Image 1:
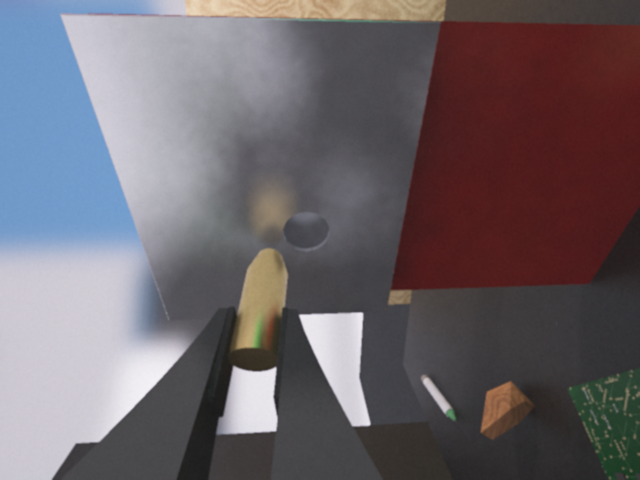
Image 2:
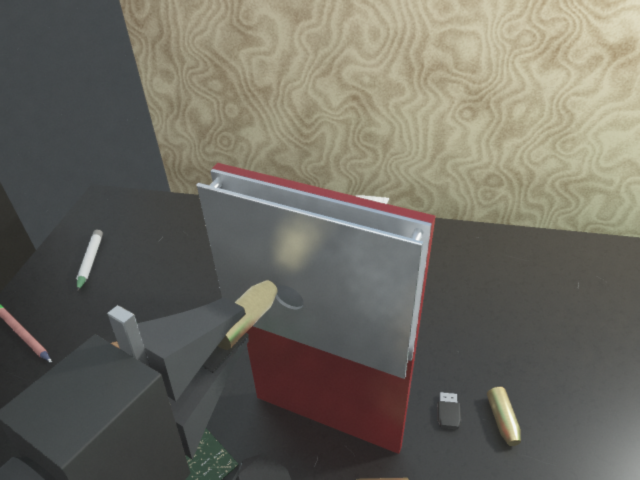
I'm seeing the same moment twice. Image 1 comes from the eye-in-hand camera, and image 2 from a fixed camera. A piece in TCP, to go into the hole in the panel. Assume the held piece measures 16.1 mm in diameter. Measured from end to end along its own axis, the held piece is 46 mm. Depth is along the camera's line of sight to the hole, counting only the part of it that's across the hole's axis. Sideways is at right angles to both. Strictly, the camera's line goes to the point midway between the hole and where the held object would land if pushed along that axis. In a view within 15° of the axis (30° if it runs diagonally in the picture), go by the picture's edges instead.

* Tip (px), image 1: (270, 257)
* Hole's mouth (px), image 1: (306, 232)
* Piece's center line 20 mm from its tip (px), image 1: (264, 295)
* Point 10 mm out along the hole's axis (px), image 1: (307, 245)
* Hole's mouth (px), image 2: (288, 297)
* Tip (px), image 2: (270, 287)
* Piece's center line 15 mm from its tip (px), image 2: (254, 302)
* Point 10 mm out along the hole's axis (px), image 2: (281, 309)
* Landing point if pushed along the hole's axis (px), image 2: (277, 277)
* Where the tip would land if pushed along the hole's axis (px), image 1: (271, 244)
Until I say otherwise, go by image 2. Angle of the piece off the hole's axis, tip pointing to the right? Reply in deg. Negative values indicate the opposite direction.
9
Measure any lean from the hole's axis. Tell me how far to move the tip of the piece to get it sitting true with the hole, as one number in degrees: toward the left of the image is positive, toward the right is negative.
9°
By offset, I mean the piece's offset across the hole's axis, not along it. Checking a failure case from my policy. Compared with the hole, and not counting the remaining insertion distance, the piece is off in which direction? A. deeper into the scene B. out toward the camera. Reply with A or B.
B
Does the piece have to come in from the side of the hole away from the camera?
No
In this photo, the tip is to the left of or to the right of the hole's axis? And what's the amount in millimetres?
12.4 mm left
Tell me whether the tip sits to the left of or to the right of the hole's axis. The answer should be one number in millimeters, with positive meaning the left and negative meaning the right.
12.4
